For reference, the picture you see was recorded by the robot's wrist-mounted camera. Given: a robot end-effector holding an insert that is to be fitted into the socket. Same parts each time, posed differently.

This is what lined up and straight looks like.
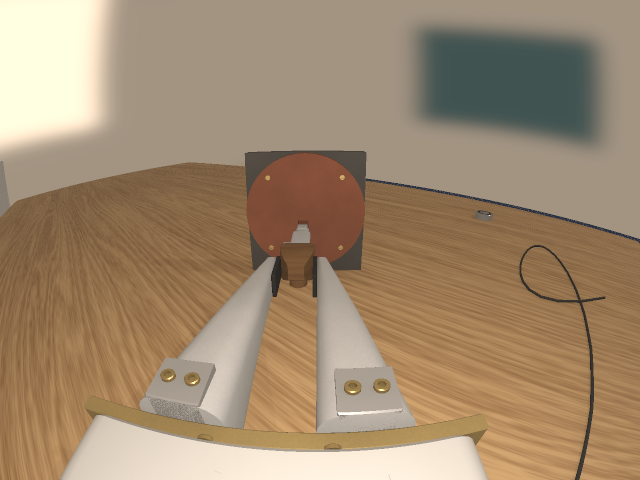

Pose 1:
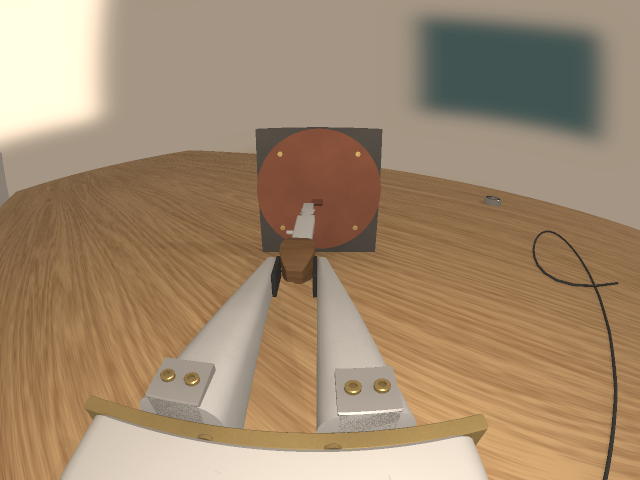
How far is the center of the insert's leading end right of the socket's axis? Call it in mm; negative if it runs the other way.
-6.7
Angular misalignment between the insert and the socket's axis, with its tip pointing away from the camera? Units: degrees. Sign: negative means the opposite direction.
-13
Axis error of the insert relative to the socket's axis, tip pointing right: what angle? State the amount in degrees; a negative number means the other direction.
4

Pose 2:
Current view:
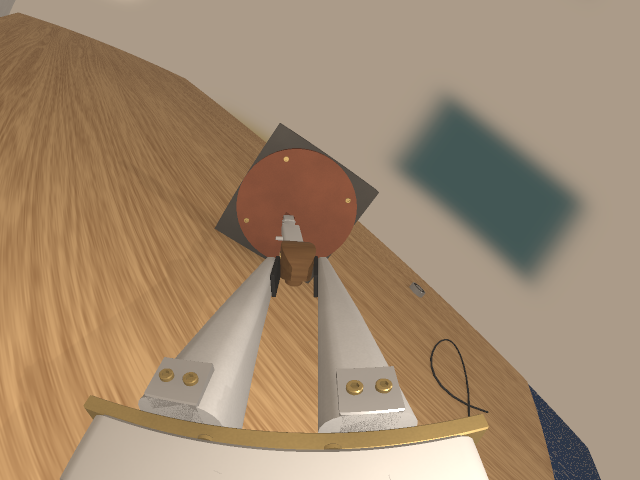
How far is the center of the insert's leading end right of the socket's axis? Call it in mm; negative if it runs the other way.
-0.5
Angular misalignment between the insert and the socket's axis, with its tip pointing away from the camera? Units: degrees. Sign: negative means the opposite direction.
-4
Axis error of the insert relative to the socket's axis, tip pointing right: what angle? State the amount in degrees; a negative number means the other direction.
-7

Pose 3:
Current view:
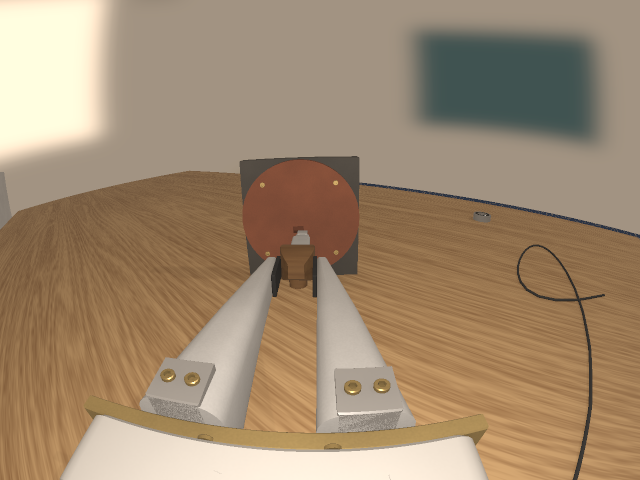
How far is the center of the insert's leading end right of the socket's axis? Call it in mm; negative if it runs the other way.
4.2
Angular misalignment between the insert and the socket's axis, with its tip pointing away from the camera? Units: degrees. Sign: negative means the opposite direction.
3

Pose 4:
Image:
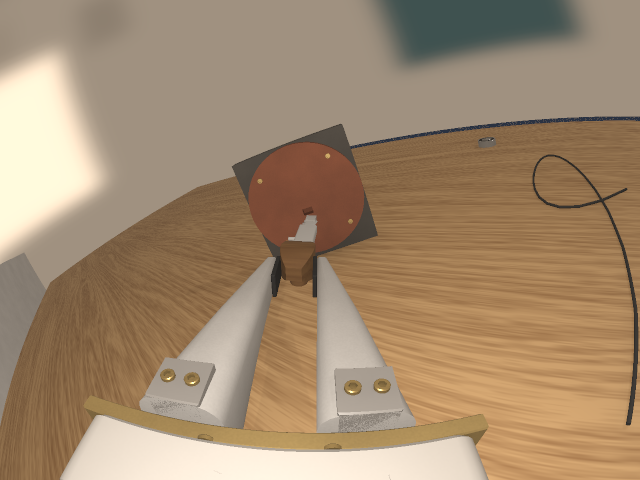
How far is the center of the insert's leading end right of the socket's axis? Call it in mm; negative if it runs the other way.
3.4
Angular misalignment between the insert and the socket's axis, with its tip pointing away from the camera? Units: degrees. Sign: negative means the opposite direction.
-3
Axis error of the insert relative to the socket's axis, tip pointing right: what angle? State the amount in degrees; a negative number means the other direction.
7

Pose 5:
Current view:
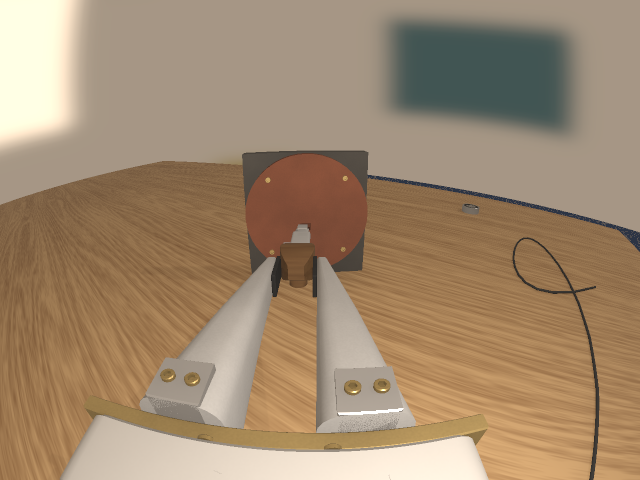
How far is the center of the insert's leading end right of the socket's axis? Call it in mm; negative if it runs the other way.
-2.2
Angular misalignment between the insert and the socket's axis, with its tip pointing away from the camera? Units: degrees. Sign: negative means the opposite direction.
2
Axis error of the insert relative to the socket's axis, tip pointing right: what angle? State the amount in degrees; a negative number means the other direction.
5

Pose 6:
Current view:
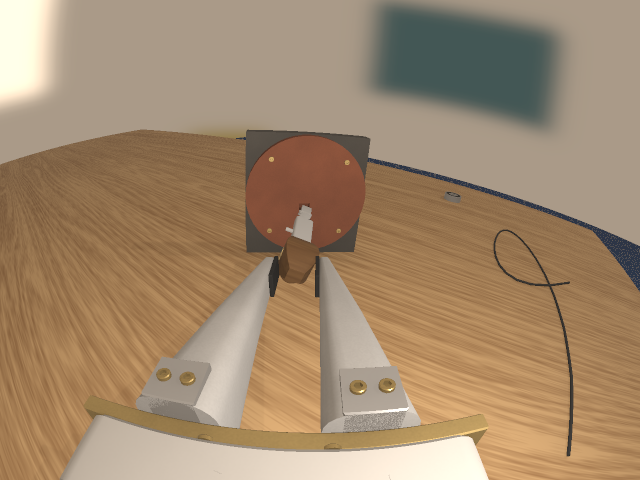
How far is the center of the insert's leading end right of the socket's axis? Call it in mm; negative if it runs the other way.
0.9
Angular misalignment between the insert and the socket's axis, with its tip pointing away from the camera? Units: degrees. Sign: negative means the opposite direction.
-2
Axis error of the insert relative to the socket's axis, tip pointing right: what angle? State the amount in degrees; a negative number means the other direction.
14

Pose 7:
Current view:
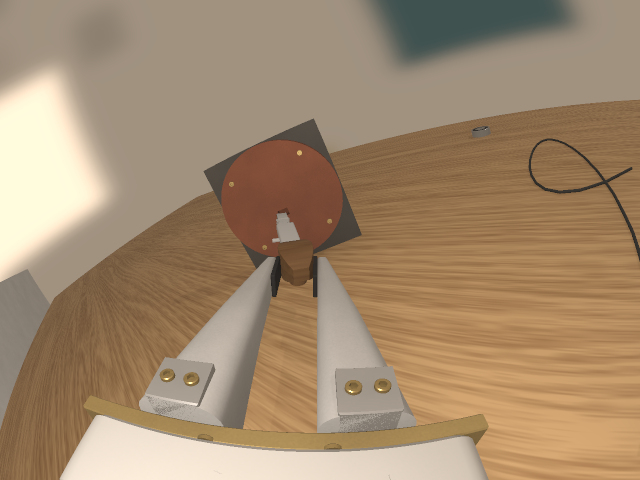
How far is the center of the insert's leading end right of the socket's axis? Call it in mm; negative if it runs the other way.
-1.0
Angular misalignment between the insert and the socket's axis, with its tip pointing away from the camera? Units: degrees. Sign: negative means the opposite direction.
-2
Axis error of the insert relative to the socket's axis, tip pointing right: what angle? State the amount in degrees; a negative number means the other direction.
-14
